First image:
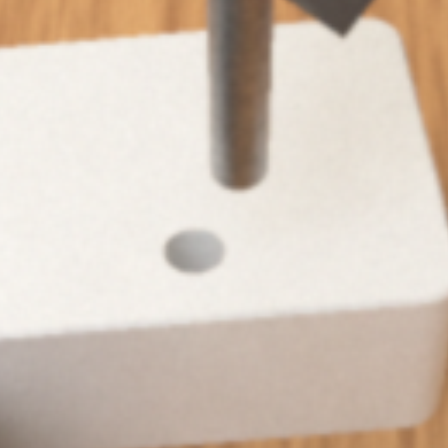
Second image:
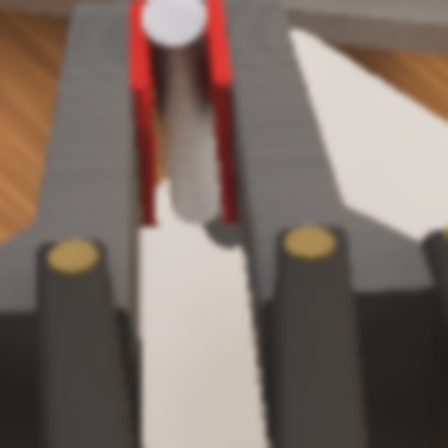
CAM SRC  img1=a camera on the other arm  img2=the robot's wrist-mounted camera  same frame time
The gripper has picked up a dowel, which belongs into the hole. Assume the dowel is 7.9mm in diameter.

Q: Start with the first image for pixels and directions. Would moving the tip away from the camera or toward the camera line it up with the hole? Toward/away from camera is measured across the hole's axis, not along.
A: Away
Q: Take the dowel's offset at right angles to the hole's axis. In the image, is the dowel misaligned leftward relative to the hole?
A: No
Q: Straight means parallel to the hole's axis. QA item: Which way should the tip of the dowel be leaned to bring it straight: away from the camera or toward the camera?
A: The tip should be leaned 8° toward the camera.
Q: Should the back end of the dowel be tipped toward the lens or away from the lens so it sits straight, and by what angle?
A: Away from the lens, 8°
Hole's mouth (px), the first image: (194, 251)
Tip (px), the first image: (238, 167)
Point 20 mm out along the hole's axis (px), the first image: (192, 144)
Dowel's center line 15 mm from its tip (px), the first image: (239, 88)
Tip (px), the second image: (195, 200)
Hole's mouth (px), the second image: (228, 222)
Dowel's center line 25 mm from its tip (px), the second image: (187, 131)
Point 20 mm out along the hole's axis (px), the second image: (238, 184)
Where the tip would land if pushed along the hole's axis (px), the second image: (189, 236)
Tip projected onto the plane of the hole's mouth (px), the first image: (237, 268)
